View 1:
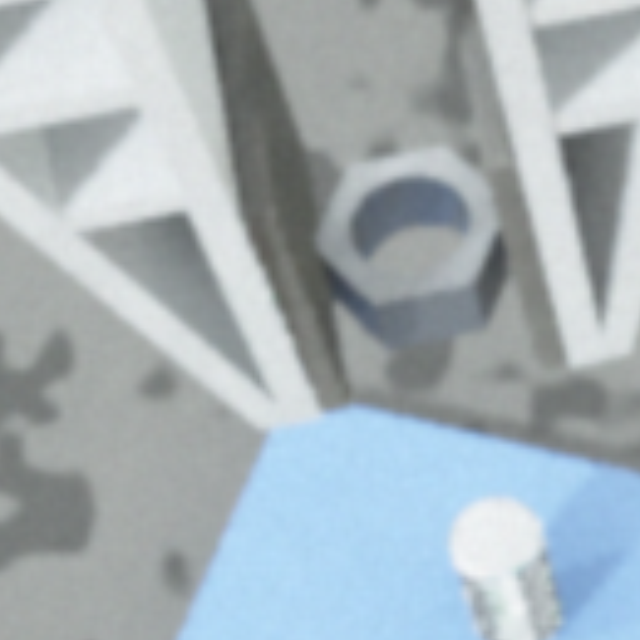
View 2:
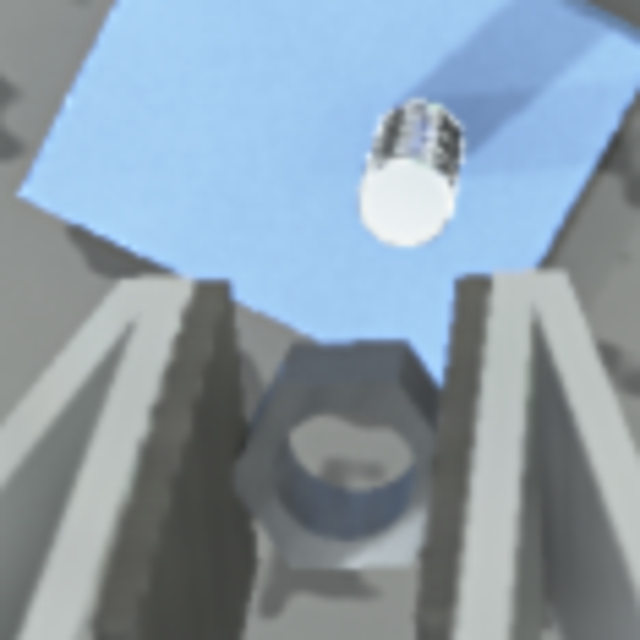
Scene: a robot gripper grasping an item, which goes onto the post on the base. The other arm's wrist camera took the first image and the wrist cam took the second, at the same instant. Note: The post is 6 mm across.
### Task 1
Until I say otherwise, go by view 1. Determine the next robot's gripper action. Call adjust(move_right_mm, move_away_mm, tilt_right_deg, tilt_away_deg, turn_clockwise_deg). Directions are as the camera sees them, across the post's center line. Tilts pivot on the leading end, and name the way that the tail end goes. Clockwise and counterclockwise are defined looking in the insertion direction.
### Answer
adjust(-0.3, 0.0, 0, 0, 0)
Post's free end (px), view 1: (494, 535)
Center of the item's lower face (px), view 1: (424, 274)
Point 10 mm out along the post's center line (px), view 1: (471, 455)
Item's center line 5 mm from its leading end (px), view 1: (410, 225)
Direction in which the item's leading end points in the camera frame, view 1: [0.02, 0.51, 0.86]
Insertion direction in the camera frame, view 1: [0.02, 0.51, 0.86]
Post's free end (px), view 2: (404, 204)
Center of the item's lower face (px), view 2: (356, 427)
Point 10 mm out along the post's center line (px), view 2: (388, 269)
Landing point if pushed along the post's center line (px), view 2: (410, 203)
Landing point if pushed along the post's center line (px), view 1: (500, 533)
